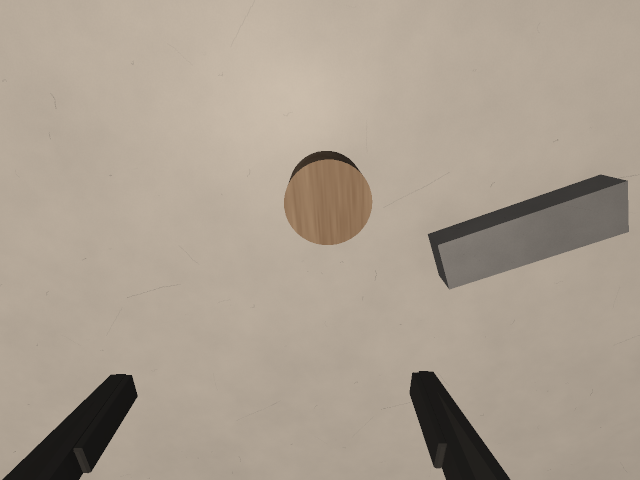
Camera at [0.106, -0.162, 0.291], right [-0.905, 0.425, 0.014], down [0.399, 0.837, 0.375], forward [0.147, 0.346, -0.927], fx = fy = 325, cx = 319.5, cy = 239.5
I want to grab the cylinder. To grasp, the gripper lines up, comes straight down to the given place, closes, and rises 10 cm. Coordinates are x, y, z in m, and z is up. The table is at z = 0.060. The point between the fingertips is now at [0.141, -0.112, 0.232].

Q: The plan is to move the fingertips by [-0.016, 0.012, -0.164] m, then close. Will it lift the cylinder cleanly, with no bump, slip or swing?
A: Yes.
